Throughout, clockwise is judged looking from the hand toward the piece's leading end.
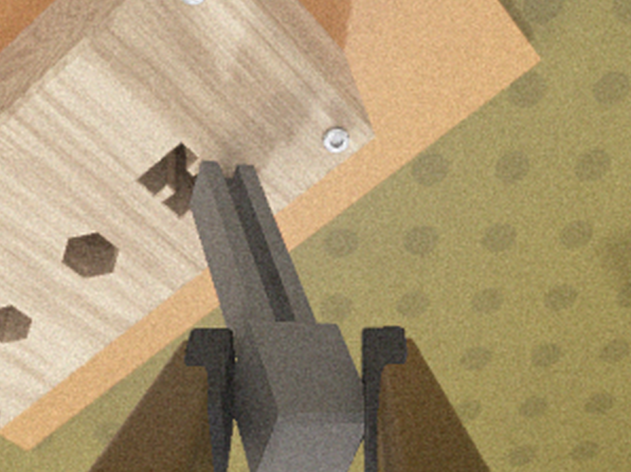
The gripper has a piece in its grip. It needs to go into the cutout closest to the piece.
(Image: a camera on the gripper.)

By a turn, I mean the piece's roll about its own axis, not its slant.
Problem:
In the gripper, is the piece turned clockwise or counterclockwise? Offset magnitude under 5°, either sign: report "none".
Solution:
clockwise
